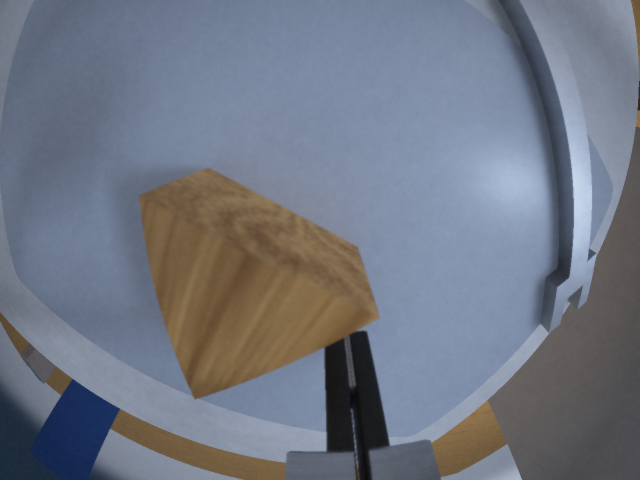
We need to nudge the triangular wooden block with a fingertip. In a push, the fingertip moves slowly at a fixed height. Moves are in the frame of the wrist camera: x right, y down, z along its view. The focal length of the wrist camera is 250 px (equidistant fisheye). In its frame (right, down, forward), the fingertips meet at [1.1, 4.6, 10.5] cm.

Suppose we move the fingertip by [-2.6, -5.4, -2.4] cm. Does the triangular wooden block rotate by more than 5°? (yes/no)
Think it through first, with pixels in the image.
The push goes from [344, 342] to [273, 215].
In the image, it goes mostly up.
The center of mass is at [242, 289]. Projected to the push's height, it's at [250, 273].
The push's line passes right of the center of mass.
Pushing up, right of the center of mass, turns it counterclockwise.
Answer: yes

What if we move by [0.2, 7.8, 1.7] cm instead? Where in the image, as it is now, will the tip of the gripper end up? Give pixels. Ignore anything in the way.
[340, 437]
